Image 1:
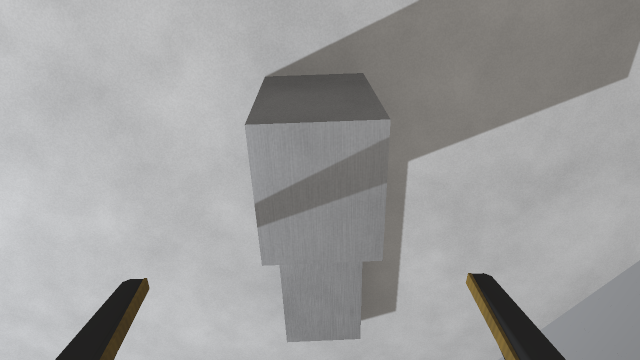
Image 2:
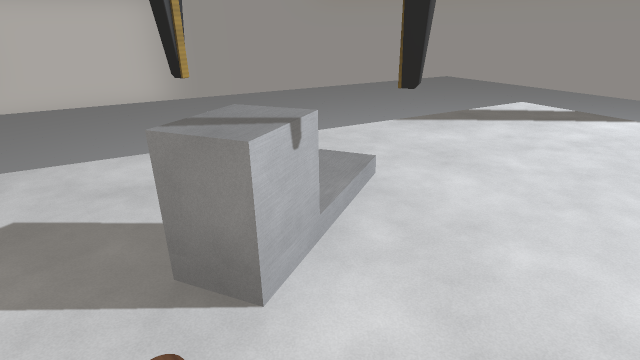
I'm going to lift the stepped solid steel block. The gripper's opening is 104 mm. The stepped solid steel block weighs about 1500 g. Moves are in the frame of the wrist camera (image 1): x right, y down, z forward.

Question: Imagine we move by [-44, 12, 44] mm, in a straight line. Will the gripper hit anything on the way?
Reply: No.
